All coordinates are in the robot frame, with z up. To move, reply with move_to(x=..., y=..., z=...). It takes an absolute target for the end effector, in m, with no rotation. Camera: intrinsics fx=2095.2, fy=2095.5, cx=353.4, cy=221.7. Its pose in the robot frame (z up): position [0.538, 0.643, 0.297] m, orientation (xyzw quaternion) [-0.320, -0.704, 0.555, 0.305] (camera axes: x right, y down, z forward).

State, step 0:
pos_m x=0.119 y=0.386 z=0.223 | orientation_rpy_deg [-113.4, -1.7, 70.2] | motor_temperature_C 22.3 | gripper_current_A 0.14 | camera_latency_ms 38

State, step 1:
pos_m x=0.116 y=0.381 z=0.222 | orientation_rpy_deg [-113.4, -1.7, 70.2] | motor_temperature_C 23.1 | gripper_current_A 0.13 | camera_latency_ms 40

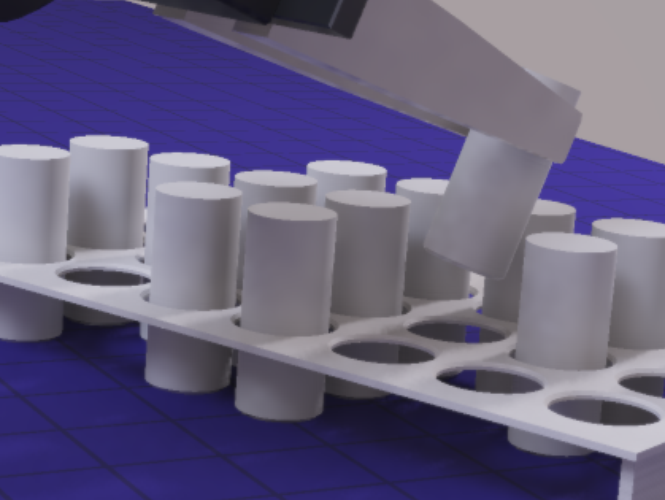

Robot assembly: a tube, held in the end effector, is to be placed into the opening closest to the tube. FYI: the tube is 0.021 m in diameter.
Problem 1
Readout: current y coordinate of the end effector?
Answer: 0.381
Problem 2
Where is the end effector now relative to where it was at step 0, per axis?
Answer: x=-0.003 y=-0.005 z=-0.001
